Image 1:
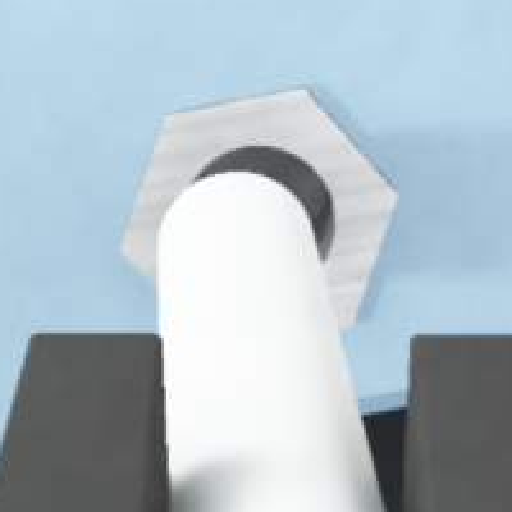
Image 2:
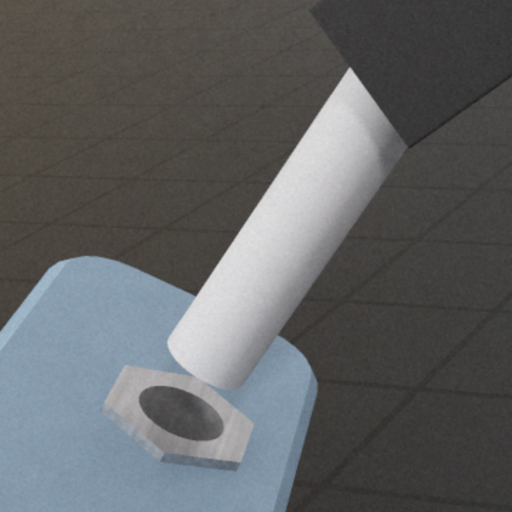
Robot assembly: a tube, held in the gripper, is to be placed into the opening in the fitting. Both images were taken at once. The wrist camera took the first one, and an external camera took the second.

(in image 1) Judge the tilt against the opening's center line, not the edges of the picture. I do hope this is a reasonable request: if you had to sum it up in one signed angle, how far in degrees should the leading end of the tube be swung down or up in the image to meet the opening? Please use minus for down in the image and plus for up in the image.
-7°

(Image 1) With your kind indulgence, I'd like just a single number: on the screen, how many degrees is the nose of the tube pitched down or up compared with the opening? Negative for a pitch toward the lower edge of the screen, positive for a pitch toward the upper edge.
+7°

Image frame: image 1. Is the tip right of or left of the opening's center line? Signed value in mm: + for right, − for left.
-1

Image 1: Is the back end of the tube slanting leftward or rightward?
It slants rightward.

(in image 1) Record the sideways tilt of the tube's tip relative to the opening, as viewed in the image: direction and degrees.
Left, 4°

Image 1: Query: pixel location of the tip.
(236, 247)

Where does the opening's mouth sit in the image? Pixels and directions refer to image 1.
(258, 222)

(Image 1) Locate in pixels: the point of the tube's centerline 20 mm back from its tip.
(249, 346)

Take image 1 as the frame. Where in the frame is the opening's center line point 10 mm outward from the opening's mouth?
(256, 248)

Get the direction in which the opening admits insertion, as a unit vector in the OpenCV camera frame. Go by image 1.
[0.02, -0.11, 0.99]

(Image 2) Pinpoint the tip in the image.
(206, 361)

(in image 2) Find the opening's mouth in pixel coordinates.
(181, 412)

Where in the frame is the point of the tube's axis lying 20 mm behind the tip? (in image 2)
(288, 239)

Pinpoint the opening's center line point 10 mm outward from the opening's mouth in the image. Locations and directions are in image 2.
(212, 351)

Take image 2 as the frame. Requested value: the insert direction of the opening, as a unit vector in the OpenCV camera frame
[-0.47, 0.83, 0.31]

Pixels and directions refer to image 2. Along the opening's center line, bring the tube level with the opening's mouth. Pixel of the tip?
(178, 417)

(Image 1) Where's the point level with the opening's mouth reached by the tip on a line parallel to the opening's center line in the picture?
(239, 223)
